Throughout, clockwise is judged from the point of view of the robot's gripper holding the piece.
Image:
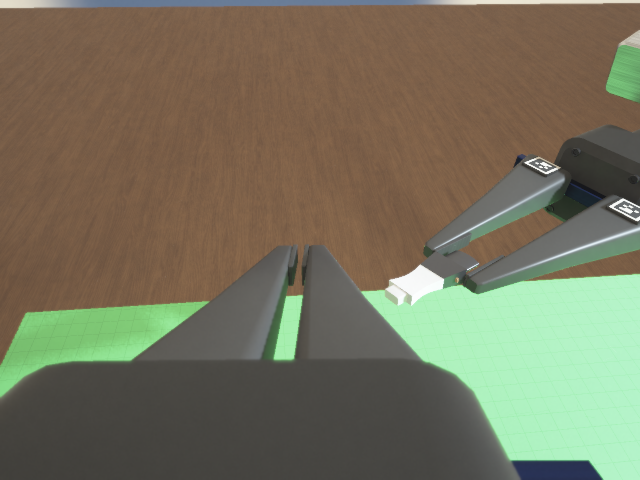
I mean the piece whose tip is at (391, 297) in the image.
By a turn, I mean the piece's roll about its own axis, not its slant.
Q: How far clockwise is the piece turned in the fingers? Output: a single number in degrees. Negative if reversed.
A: 8
